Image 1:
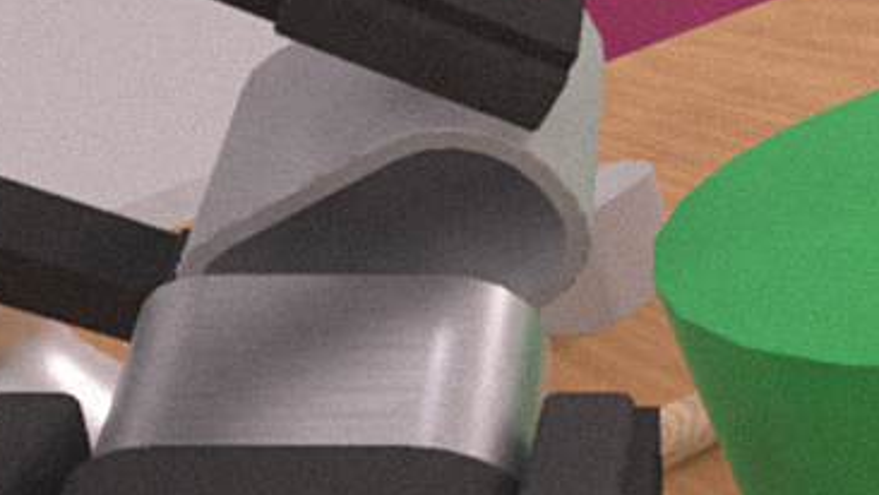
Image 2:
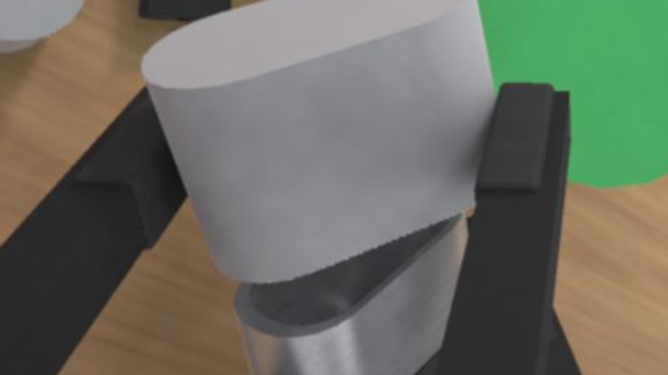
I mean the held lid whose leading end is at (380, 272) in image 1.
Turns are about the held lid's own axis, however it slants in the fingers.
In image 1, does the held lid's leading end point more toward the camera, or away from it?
Toward
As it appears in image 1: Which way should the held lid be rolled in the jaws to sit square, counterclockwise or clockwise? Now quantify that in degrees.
30.0° counterclockwise
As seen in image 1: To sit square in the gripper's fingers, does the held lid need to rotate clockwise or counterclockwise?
Counterclockwise
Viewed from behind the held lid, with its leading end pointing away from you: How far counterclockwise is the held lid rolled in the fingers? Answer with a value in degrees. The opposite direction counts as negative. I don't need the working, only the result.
30.0
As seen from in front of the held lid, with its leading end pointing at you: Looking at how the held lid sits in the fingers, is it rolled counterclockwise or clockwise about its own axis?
Clockwise
